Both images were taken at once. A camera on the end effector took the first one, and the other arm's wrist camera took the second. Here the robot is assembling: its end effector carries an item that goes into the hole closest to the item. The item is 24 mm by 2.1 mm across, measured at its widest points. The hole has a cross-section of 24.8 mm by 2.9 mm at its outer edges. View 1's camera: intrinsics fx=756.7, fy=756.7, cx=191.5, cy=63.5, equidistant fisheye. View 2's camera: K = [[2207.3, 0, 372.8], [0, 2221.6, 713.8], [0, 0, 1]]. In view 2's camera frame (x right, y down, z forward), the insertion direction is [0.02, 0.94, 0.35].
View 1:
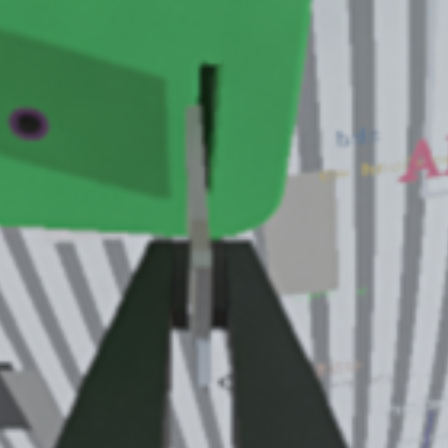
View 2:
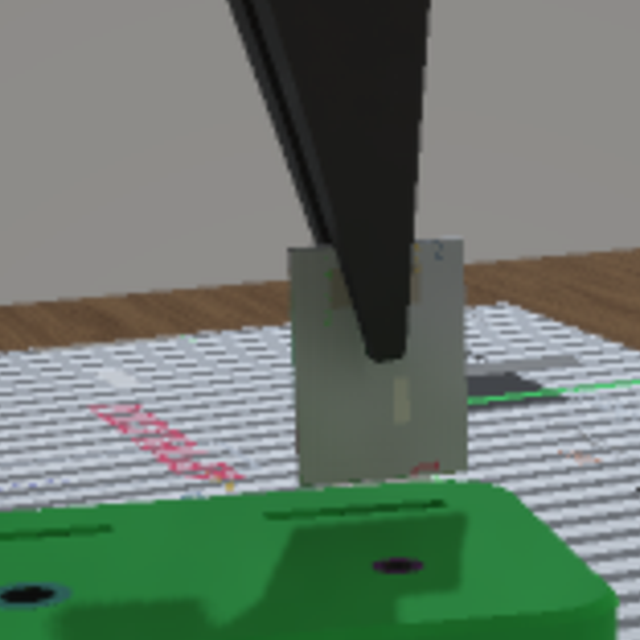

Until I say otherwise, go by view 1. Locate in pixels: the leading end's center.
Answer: [193, 168]

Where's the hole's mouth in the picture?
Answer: [204, 132]

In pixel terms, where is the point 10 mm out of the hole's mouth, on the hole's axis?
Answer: [205, 173]

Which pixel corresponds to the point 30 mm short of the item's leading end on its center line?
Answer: [202, 320]

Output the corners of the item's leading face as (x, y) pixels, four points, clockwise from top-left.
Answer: [184, 105], [199, 105], [200, 223], [187, 224]

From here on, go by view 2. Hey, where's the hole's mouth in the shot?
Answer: [356, 510]

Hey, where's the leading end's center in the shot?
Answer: [383, 478]

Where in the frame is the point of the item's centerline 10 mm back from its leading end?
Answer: [381, 406]

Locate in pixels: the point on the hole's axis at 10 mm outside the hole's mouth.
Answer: [354, 439]

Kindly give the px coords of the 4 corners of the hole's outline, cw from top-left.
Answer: [267, 514], [439, 501], [444, 506], [270, 519]

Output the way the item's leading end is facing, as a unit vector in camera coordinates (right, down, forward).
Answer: [0.03, 0.95, 0.31]

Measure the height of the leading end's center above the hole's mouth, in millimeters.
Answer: 4.6 mm

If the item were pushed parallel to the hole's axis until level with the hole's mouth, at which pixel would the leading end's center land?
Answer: [384, 511]

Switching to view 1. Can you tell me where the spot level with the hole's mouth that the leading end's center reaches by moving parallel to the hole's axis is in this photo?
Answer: [193, 150]

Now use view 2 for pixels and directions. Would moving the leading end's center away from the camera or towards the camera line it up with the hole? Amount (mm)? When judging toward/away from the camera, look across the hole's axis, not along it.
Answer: away, 0.9 mm

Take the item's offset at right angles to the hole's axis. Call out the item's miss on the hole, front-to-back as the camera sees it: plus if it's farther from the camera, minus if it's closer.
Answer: -0.9 mm

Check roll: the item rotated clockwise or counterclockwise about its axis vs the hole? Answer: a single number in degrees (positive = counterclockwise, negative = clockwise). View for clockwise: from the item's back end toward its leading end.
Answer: 3.1

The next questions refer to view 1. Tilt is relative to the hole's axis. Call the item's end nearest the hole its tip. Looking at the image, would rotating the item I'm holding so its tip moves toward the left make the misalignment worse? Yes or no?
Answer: Yes

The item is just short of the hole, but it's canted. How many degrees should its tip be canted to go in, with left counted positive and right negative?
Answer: -2.6°

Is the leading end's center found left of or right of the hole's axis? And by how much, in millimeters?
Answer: left, 1.8 mm
